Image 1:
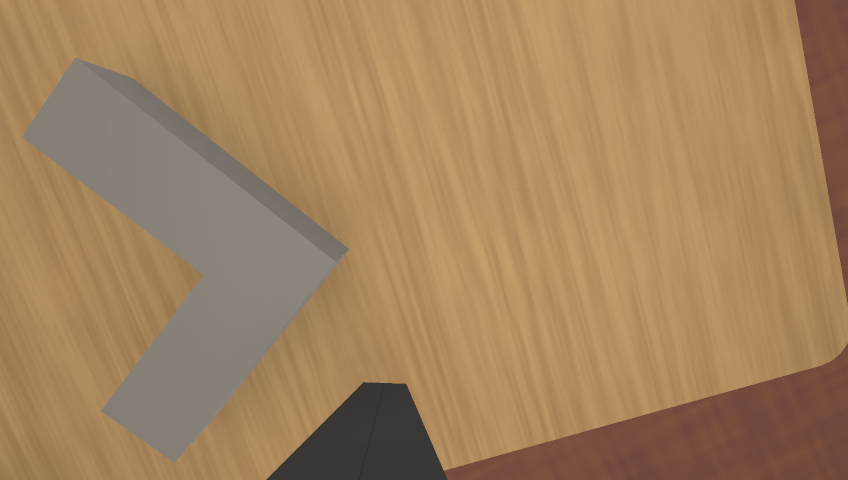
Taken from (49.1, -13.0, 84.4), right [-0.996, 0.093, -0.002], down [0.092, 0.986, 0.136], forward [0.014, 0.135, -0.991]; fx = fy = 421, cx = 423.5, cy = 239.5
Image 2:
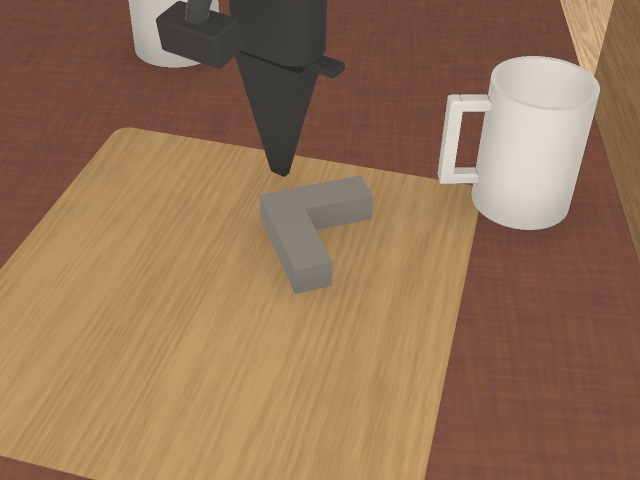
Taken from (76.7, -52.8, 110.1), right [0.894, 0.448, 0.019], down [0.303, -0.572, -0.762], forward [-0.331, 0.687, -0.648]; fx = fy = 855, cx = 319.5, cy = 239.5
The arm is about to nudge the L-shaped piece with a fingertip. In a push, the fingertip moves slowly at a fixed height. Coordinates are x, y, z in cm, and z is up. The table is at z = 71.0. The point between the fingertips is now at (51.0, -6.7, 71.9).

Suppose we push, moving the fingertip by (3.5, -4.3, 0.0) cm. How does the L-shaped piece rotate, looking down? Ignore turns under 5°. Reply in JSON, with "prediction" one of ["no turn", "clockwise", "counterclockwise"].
{"prediction": "counterclockwise"}

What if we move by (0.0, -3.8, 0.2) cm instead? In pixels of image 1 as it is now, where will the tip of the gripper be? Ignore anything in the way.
(371, 274)

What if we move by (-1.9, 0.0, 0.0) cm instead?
(444, 383)

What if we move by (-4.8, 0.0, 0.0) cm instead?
(535, 375)
